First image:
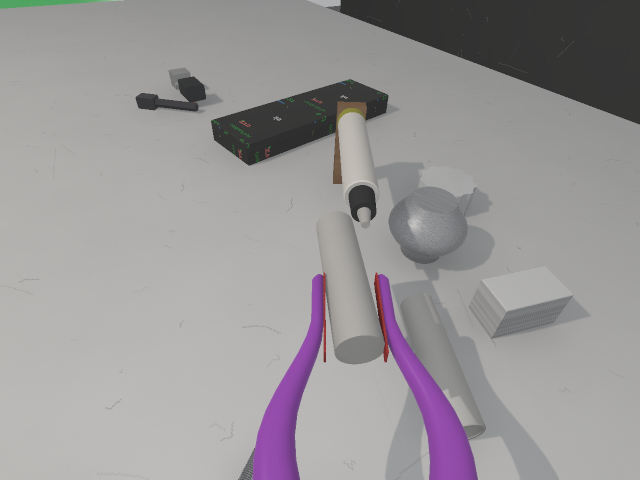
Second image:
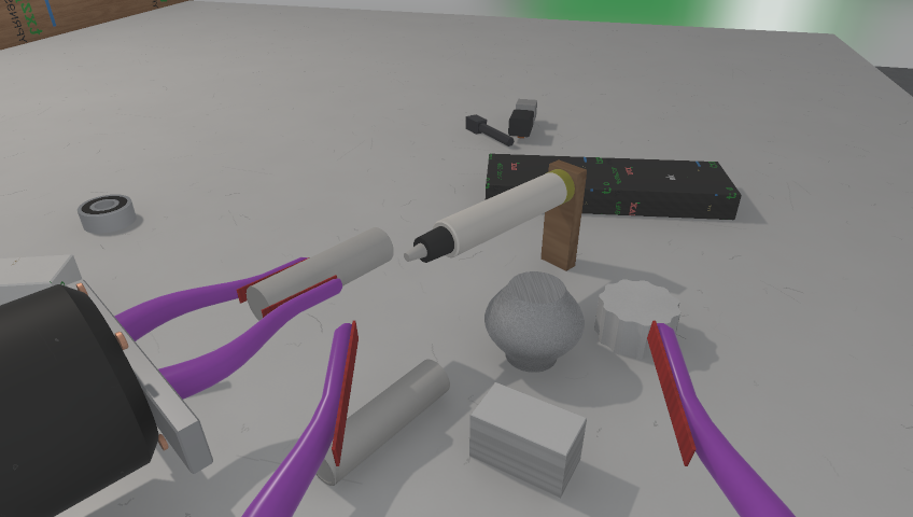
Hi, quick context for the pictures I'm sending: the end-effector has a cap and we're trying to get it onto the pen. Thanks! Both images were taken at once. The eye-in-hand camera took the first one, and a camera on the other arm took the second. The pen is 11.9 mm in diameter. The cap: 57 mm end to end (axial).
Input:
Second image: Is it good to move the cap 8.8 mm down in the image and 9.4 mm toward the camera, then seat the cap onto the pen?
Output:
No. Swing the cap's rear end 3° up in the image and 5° away from the camera, pivoting on its leading end. Then make that move, and guide it straight on.
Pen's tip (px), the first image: (365, 225)
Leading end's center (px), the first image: (334, 225)
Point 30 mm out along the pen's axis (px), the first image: (373, 280)
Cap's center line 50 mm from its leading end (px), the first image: (356, 331)
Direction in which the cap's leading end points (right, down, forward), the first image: [-0.10, -0.65, 0.75]
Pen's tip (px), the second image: (406, 257)
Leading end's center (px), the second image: (381, 244)
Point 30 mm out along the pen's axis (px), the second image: (342, 287)
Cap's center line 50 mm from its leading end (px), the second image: (275, 298)
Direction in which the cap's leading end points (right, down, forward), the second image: [0.65, -0.39, 0.66]
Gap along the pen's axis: 2.5 mm
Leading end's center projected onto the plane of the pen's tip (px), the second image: (386, 242)
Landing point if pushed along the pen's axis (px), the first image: (334, 221)
